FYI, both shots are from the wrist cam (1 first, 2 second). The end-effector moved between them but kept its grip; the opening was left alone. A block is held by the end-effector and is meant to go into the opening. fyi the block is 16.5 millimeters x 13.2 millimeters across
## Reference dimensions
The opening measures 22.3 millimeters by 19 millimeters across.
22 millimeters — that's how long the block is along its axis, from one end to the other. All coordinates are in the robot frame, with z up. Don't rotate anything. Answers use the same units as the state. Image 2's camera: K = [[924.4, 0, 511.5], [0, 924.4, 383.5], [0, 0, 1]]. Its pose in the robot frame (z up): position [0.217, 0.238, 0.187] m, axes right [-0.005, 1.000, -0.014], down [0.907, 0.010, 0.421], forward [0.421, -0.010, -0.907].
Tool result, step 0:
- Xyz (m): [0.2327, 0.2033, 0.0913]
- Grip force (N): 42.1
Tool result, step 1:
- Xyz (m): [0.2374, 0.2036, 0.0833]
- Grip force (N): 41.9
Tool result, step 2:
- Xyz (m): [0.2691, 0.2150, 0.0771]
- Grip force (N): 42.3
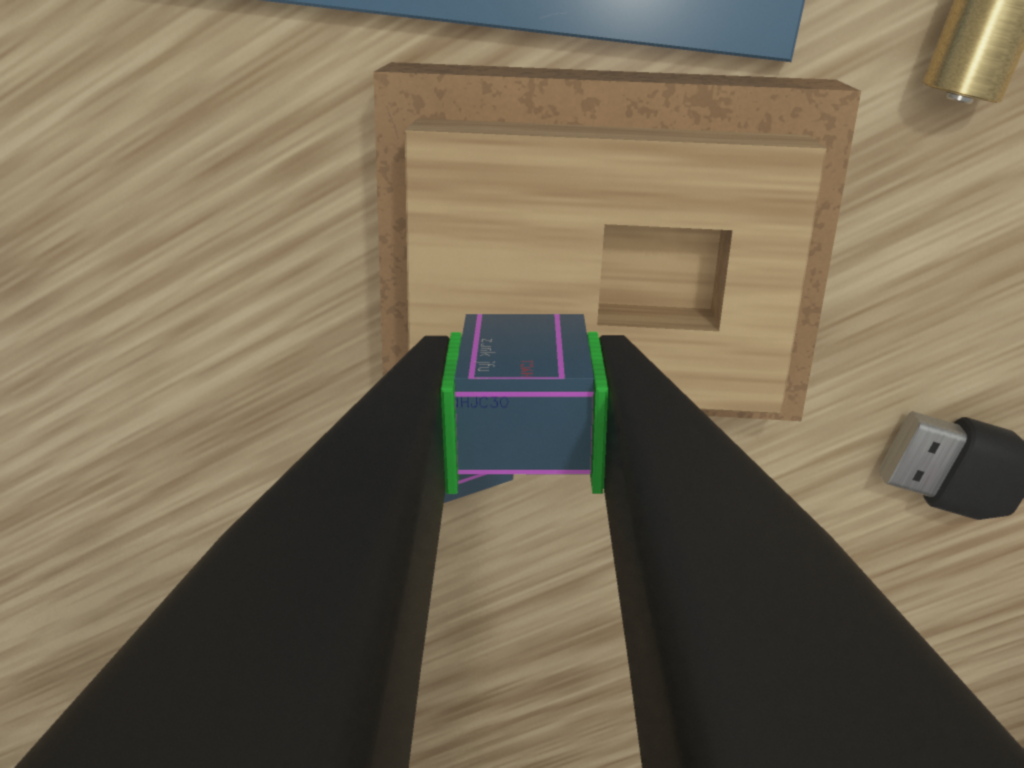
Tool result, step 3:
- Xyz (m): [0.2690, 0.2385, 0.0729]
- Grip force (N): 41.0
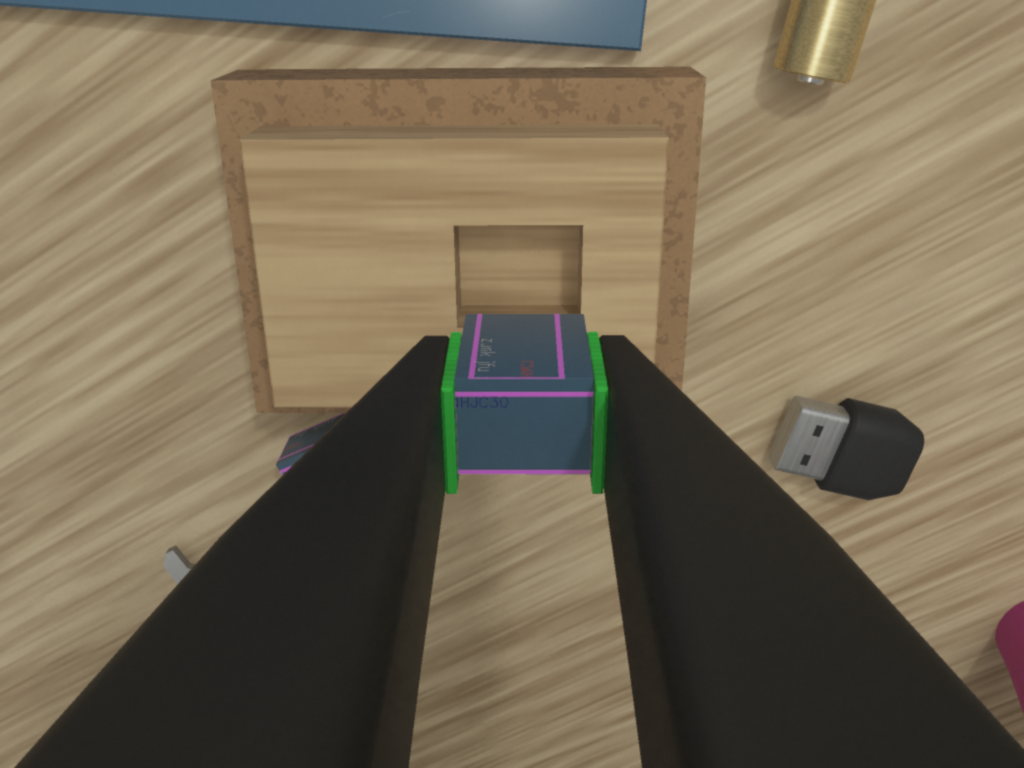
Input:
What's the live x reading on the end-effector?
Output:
0.2690 m
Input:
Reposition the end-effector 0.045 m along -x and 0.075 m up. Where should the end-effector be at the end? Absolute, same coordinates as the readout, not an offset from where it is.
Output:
[0.2240, 0.2385, 0.1479]
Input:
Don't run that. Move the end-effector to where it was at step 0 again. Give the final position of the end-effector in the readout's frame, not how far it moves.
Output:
[0.2327, 0.2033, 0.0913]
